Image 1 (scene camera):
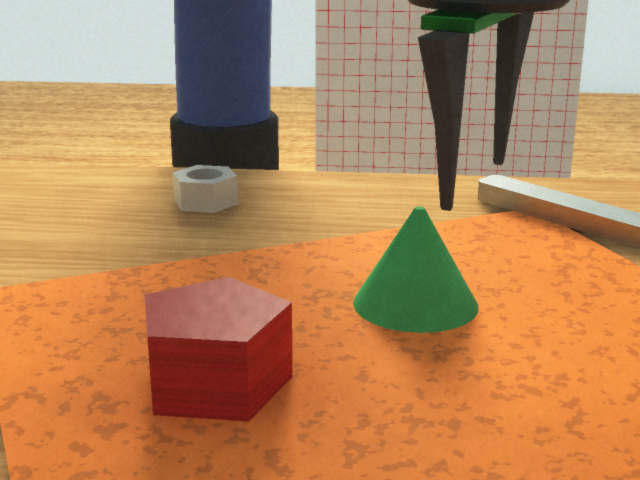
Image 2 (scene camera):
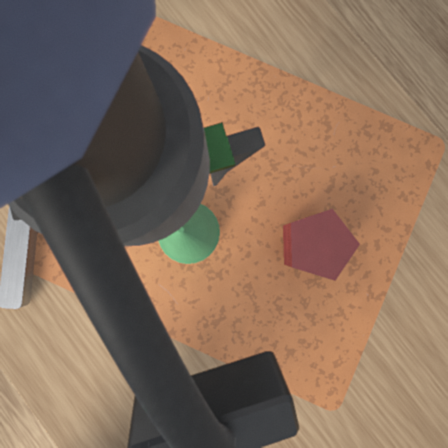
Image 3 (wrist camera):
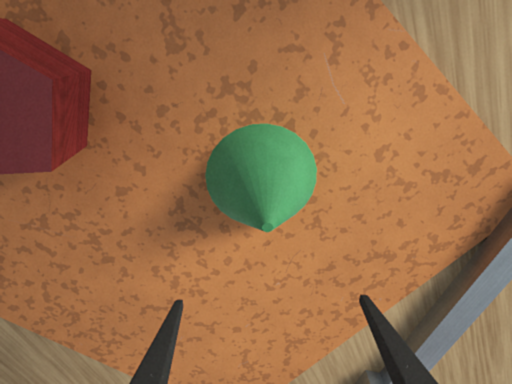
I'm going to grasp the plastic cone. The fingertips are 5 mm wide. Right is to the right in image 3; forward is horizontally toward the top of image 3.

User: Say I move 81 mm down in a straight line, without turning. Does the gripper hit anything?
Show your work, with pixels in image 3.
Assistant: Path of the gripper's tip: [272, 300] to [262, 208]
Height above the table: 69 mm to -13 mm
After 69 mm, a finger hits the table at [327, 219].
Answer: Yes
